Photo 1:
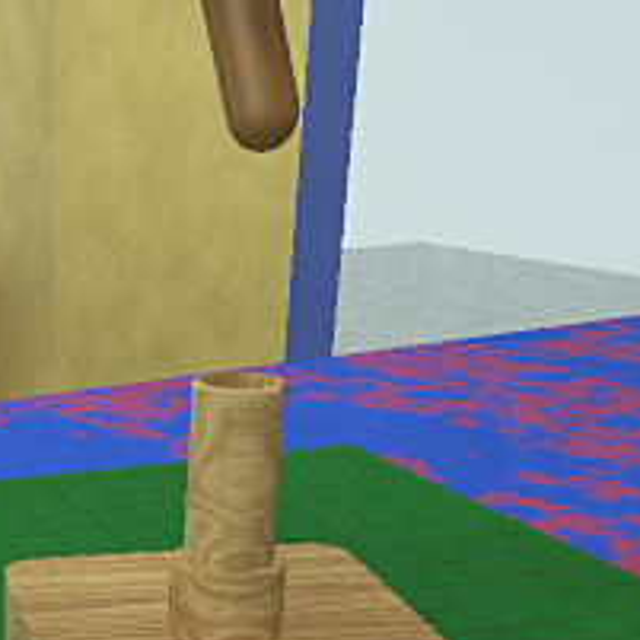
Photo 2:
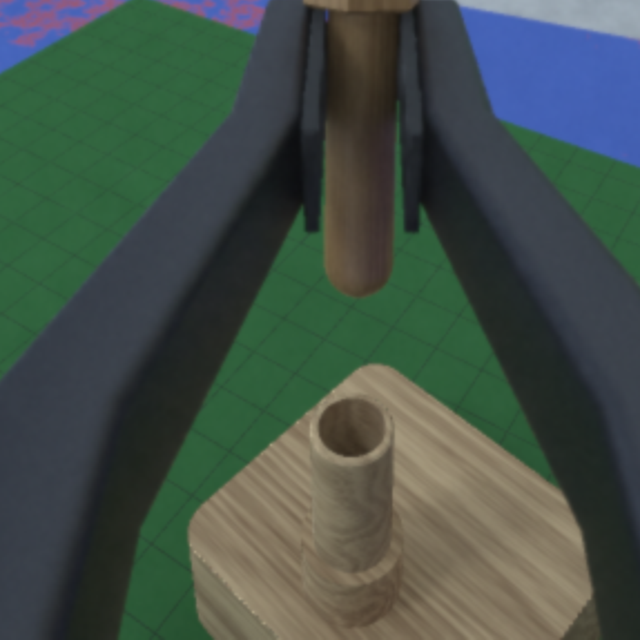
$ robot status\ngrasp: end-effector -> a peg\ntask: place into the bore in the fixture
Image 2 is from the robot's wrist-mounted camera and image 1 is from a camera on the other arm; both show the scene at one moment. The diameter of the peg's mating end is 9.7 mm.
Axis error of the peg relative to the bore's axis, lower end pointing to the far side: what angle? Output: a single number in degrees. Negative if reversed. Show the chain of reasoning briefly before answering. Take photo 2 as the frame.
If it were straight, the peg would be seen about 45° from end-on
It's seen about 64° from end-on
Its top leans 64 - 45 = 19° to the far side, so its lower end points to the near side
Final answer: -19
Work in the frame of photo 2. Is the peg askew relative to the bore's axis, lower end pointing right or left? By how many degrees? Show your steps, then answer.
Lower end at x=358, y=293
30 mm back along its center line: x=362, y=84
If it were straight, that would be at x=358, y=117
The difference has a component of 3.7 px right
At about 7.62 px/mm, that's 3.7 / 7.62 = 0.5 mm
Its top leans asin(0.5 / 30) = 1° that way, so its lower end points left
Final answer: 1 degree left
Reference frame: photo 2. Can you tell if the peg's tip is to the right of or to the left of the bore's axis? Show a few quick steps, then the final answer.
Lower end at x=358, y=293, bore at x=352, y=426
Gap along the axis ≈ 30.0 mm
Pushed straight in, it lands at x=358, y=438
Its miss has a component of 6.0 px right
Scale that way ≈ 6.46 px/mm
Offset = 6.0 / 6.46 = 0.9 mm
Final answer: Right
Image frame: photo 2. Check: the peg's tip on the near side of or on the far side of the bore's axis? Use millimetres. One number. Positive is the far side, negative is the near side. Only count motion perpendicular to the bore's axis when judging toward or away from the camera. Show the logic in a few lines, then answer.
Photo 2: lower end at x=358, y=293, bore at x=352, y=426
Photo 1: lower end at x=270, y=150, bore at x=239, y=380
Let g be the gap along the axis, d the offset away from photo 2's camera, and s the offset to the right in photo 2
s ≈ 0.9 mm
In photo 2 it looks 17.0 mm out along the axis: 0.62 g + 0.79 d = 17.0
In photo 1 it looks 29.3 mm out along the axis: 0.98 g + 0.1 d + 0.18 s = 29.3
Solving: g = 29.9 mm, d = -2.0 mm
Final answer: -2.0
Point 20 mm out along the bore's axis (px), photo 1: x=248, y=230
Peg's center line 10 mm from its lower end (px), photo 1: x=254, y=69
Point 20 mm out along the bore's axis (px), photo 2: x=351, y=333
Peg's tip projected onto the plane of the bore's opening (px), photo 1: x=255, y=381
